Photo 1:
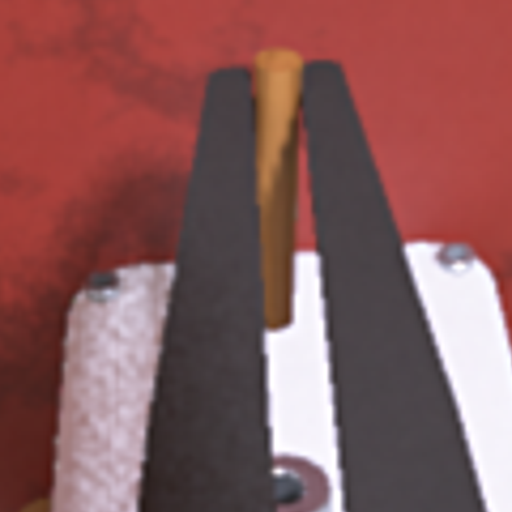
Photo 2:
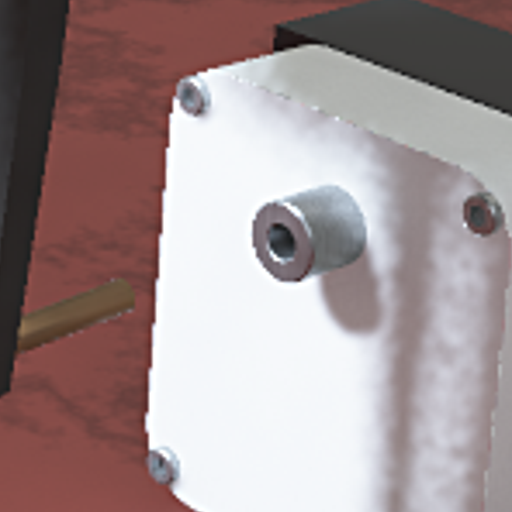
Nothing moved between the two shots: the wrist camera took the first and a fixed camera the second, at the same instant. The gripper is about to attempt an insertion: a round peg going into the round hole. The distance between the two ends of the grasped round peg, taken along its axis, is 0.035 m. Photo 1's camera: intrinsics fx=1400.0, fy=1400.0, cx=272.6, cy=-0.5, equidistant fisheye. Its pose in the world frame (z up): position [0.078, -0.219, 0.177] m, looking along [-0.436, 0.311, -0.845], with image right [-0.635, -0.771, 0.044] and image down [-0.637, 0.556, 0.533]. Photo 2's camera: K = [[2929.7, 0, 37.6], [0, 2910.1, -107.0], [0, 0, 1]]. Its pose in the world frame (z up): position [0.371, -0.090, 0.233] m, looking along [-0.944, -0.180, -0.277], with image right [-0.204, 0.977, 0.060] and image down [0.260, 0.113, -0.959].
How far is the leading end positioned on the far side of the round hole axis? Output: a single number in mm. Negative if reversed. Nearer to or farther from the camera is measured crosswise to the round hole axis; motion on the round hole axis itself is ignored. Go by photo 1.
0.7

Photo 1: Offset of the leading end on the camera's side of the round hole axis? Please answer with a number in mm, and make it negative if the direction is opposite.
-0.7

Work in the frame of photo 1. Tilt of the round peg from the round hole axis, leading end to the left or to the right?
Left

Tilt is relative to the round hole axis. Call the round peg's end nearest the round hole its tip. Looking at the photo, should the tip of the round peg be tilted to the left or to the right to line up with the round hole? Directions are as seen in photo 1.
To the right.

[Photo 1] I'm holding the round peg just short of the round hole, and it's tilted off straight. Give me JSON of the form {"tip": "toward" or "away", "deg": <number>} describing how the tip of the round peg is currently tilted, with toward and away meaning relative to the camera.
{"tip": "toward", "deg": 6}

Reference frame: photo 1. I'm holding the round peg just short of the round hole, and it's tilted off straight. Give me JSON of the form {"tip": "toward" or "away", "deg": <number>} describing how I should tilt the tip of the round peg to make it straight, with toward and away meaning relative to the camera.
{"tip": "away", "deg": 6}

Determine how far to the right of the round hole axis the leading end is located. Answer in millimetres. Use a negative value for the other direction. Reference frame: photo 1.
0.8
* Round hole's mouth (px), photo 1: (283, 488)
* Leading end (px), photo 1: (273, 318)
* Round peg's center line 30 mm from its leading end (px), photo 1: (277, 101)
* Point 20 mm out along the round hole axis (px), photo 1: (273, 391)
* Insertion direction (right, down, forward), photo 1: [0.06, 0.84, 0.54]
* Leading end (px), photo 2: (124, 294)
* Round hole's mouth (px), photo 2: (280, 242)
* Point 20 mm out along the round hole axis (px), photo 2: (188, 272)
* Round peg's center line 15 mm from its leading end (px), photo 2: (42, 326)
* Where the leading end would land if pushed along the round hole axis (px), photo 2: (276, 245)
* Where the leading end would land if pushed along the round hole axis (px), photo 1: (289, 483)
